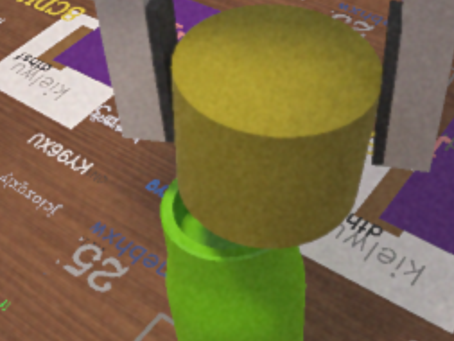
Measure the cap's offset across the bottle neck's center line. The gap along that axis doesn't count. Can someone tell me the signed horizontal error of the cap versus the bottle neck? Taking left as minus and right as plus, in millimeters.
+9.0 mm
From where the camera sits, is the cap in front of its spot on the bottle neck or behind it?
in front
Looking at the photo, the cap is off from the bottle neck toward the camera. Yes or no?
Yes
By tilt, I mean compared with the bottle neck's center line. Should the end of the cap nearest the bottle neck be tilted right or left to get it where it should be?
right
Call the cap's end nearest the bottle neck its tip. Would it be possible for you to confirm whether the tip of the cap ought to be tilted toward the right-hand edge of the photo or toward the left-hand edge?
It ought to be tilted toward the right-hand edge.
